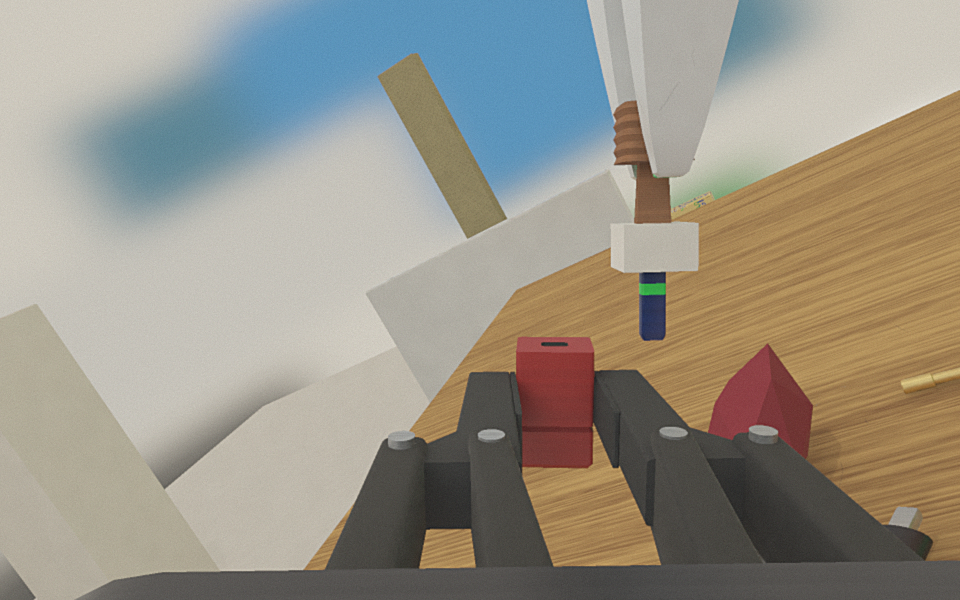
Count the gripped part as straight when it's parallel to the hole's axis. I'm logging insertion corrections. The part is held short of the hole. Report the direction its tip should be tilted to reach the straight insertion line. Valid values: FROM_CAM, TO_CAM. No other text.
FROM_CAM
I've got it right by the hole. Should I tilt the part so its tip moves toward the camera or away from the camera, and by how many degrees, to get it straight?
Tip away from the camera, 2°
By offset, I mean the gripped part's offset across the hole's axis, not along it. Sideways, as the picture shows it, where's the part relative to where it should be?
Too far right
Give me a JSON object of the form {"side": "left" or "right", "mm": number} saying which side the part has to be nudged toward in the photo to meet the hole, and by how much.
{"side": "left", "mm": 22.2}
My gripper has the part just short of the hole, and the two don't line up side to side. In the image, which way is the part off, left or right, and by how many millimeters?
Right, 22.2 mm
